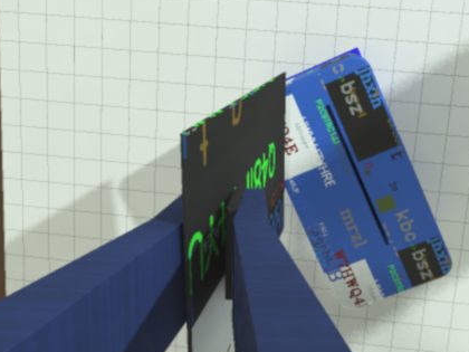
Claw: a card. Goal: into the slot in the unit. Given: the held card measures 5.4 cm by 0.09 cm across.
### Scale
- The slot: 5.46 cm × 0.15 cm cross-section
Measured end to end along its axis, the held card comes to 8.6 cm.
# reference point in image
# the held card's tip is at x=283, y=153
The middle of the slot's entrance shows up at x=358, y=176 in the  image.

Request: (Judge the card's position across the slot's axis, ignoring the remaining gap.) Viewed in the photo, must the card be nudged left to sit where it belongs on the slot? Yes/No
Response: No
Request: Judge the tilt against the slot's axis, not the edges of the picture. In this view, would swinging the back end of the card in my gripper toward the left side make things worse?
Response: Yes
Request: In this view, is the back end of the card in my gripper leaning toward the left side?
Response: Yes
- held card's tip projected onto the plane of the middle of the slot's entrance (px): x=286, y=147
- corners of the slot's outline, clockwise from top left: x=326, y=108, x=330, y=106, x=388, y=241, x=384, y=243
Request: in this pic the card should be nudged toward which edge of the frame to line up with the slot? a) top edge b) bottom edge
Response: b
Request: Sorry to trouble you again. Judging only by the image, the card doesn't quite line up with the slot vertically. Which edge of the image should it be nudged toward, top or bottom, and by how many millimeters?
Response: Bottom, 10 mm
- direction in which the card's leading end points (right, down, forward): [0.18, -0.22, 0.96]
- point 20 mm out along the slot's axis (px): x=361, y=193
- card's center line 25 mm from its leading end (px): x=267, y=176
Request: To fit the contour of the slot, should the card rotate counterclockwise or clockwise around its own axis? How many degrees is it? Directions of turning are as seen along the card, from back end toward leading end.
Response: 25° counterclockwise
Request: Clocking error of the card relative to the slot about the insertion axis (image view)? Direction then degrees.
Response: CW 25 deg
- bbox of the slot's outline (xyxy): [326, 106, 388, 243]
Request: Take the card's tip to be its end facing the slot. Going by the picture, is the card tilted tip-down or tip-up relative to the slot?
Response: tip-up
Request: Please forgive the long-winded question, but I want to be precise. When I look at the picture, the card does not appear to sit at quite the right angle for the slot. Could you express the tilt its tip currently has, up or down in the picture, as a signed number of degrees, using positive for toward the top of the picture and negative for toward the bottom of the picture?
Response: +3°
